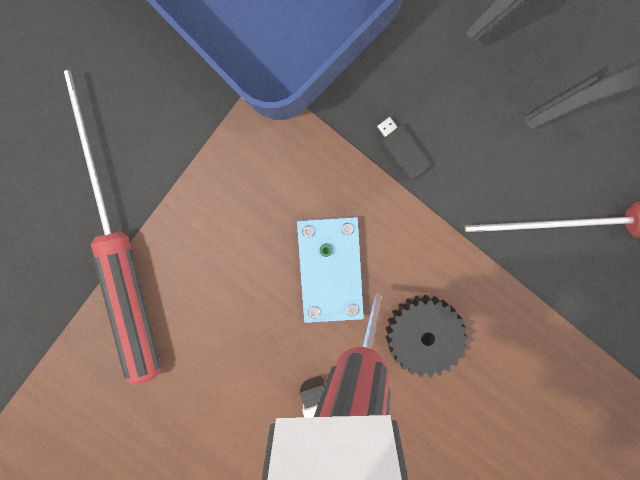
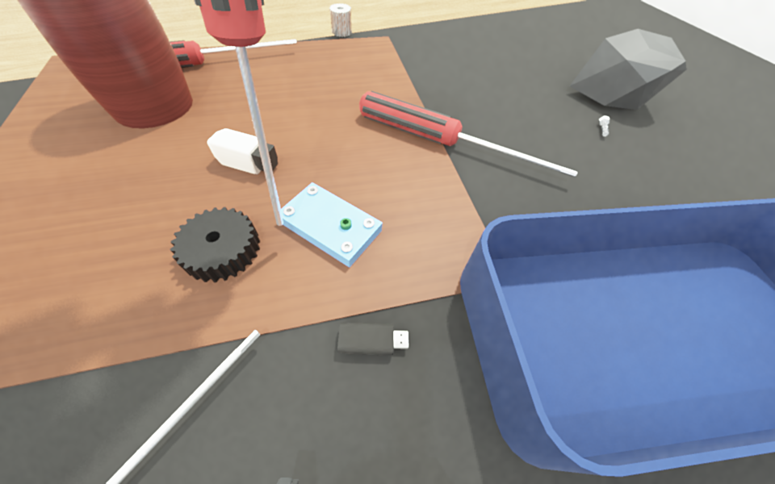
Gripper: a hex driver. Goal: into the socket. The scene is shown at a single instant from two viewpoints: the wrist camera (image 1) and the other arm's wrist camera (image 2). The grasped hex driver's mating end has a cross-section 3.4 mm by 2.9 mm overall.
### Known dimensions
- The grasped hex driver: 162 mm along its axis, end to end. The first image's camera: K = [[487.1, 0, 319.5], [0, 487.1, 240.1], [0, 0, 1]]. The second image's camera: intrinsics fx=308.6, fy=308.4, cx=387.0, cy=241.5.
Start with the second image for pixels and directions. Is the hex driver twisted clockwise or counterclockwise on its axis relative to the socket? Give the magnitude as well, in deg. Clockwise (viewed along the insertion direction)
Hard to tell from this view: probably between 13 degrees clockwise and 22 degrees counterclockwise. A closer look or another angle would help.

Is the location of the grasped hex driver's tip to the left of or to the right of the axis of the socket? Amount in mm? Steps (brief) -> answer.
Leading end at [280, 223], socket at [345, 221]
Gap along the axis ≈ 6.4 mm
Pushed straight in, it lands at [283, 231]
Its miss has a component of 63.0 px left
Scale that way ≈ 1.85 px/mm
Offset = 63.0 / 1.85 = 34.1 mm
=> left, 34.1 mm

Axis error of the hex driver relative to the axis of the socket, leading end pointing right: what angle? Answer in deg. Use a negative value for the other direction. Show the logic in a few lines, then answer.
Leading end at [280, 223]
50 mm back along its center line: [260, 134]
If it were straight, that would be at [249, 146]
The difference has a component of 12.0 px right
At about 2.62 px/mm, that's 12.0 / 2.62 = 4.6 mm
Its tail end leans asin(4.6 / 50) = 5° that way, so its leading end points left
=> -5

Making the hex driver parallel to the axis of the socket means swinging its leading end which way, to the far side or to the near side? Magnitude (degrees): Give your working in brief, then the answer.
Leading end at [280, 223]
50 mm back along its center line: [260, 134]
If it were straight, that would be at [249, 146]
The difference has a component of 12.0 px to the far side
At about 1.57 px/mm, that's 12.0 / 1.57 = 7.6 mm
Its tail end leans asin(7.6 / 50) = 9° that way, so its leading end points to the near side
=> far side, 9 degrees
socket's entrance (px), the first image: [326, 250]
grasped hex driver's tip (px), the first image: [378, 295]
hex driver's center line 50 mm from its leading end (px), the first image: [370, 332]
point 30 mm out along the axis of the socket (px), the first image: [325, 259]
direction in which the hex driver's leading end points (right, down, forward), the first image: [0.18, -0.19, 0.97]
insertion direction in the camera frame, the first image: [0.02, -0.11, 0.99]
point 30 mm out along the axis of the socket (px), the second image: [341, 183]
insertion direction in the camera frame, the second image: [-0.05, 0.56, 0.83]
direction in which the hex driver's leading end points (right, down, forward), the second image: [-0.09, 0.69, 0.72]
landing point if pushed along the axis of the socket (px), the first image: [377, 292]
